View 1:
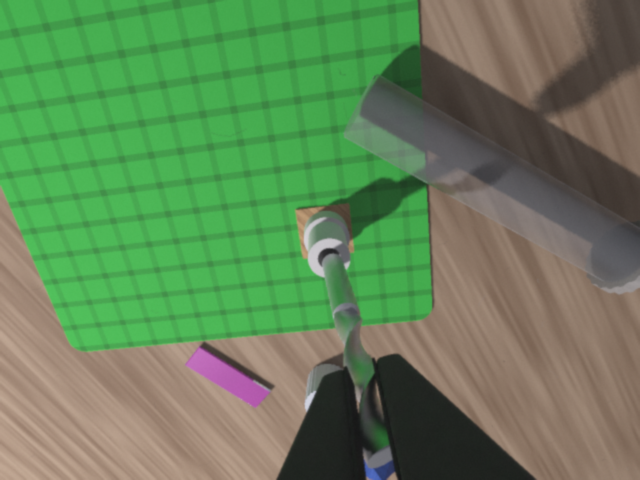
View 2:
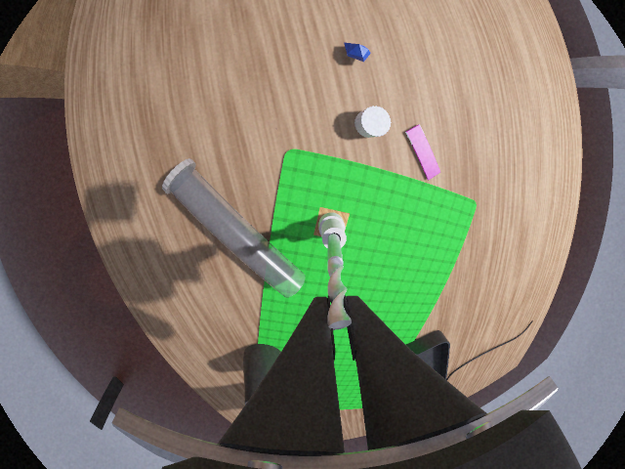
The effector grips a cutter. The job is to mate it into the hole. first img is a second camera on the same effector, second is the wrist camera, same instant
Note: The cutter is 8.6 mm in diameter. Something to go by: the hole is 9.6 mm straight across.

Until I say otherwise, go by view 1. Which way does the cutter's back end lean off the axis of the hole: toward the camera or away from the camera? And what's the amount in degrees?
1° away

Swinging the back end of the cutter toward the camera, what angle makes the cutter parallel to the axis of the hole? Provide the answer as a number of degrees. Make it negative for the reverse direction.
1

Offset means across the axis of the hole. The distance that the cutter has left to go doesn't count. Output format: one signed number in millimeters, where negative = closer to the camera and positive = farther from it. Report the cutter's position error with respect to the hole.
1

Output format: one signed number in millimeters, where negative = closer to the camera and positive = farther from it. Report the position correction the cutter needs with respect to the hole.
-1

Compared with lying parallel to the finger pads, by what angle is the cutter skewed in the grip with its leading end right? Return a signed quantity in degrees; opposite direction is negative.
-4

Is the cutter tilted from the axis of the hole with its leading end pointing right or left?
left

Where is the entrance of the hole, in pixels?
(329, 258)

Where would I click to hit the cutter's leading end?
(332, 262)

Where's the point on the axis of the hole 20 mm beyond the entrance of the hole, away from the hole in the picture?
(332, 279)

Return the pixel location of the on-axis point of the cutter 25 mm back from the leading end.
(340, 292)

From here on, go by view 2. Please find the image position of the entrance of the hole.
(334, 239)

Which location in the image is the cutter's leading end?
(333, 239)

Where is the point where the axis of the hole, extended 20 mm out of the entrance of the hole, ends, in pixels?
(336, 250)

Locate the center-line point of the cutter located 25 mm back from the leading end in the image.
(334, 252)

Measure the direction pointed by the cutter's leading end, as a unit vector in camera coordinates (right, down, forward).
[0.05, -0.29, 0.96]

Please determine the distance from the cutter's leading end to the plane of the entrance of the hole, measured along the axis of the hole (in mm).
3

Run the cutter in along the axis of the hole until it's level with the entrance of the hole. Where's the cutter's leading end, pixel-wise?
(333, 237)

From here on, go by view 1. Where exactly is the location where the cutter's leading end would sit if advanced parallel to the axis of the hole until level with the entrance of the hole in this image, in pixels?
(332, 260)
